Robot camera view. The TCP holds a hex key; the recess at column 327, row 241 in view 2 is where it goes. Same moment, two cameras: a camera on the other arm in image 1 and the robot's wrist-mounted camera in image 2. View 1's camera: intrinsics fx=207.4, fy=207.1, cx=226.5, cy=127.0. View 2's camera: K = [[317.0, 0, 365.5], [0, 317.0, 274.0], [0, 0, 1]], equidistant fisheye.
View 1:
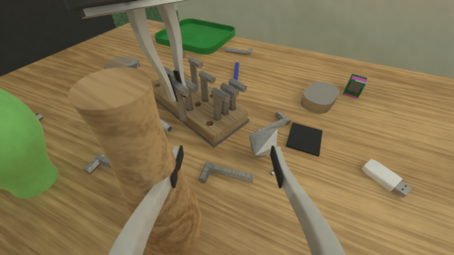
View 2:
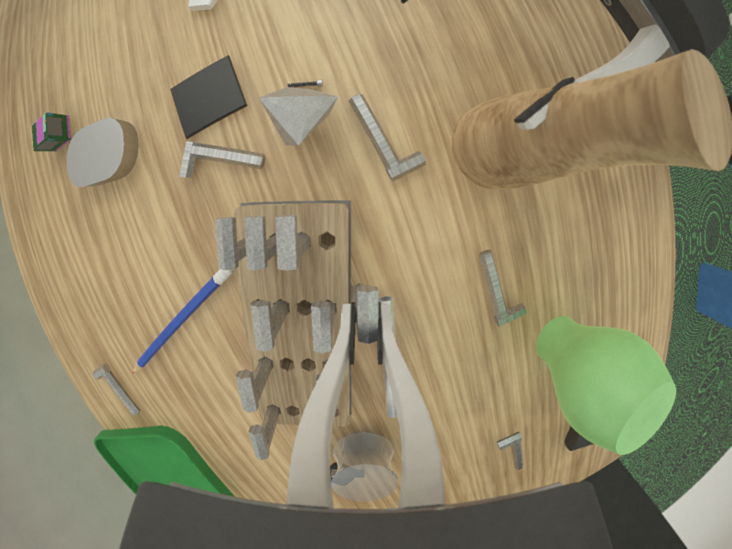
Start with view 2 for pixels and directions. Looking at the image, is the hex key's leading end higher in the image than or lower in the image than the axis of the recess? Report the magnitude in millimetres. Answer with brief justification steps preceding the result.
Tip at (359, 290), recess at (327, 241)
Gap along the axis ≈ 0.3 mm
Pushed straight in, it lands at (359, 290)
Its miss has a component of 49.1 px toward the bottom of the picture
Scale that way ≈ 1.76 px/mm
Offset = 49.1 / 1.76 = 27.9 mm
So: lower, 27.9 mm

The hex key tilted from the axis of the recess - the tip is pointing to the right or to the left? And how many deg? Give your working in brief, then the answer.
Tip at (359, 290)
50 mm back along its center line: (367, 328)
If it were straight, that would be at (362, 328)
The difference has a component of 5.2 px to the right
At about 2.41 px/mm, that's 5.2 / 2.41 = 2.2 mm
Its back end leans asin(2.2 / 50) = 3° that way, so its tip points to the left
So: left, 3°

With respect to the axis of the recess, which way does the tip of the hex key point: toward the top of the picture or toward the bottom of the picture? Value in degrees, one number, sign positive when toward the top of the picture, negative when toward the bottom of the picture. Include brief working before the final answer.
Tip at (359, 290)
50 mm back along its center line: (367, 328)
If it were straight, that would be at (362, 328)
The difference has a component of 0.2 px toward the bottom of the picture
At about 2.16 px/mm, that's 0.2 / 2.16 = 0.1 mm
Its back end leans asin(0.1 / 50) = 0° that way
So: 0
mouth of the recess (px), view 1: (209, 123)
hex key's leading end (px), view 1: (183, 118)
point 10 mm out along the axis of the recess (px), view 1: (208, 117)
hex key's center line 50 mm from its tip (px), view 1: (176, 85)
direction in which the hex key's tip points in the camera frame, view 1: [0.01, 0.69, 0.72]
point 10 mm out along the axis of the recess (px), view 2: (325, 244)
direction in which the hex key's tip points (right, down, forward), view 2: [-0.08, -0.27, 0.96]
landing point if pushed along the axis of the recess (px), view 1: (183, 119)
